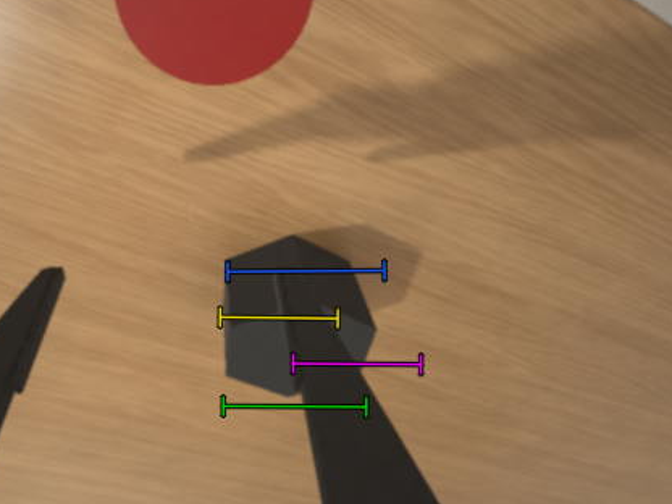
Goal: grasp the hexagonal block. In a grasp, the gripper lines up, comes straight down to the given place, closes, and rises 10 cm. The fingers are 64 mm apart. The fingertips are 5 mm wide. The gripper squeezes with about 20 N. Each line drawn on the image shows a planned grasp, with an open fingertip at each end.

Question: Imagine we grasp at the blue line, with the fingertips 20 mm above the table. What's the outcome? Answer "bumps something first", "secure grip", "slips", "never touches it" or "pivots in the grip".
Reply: slips
